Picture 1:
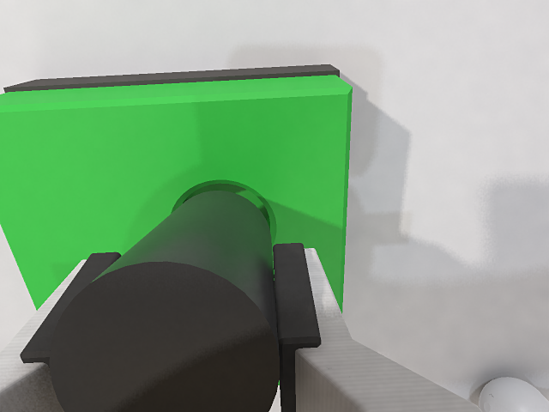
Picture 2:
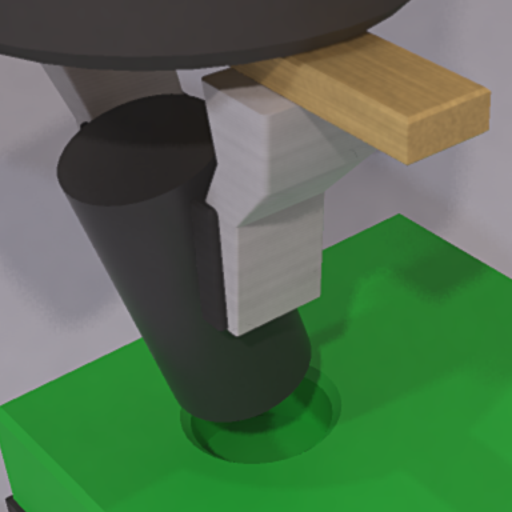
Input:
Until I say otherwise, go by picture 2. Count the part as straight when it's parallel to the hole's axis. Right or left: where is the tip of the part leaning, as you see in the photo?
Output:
right

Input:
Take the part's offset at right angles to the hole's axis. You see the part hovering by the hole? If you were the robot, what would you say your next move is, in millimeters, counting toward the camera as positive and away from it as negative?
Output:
-1.4 mm

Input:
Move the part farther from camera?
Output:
Yes

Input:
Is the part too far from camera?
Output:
No

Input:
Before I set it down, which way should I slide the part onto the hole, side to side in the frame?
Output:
Right

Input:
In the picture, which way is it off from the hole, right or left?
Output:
left

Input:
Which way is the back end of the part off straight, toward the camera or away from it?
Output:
Toward the camera, by 8°.

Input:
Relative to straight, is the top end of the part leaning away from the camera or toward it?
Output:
It leans 8 degrees toward the camera.

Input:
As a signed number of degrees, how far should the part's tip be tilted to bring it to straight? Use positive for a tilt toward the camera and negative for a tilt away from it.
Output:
+8°
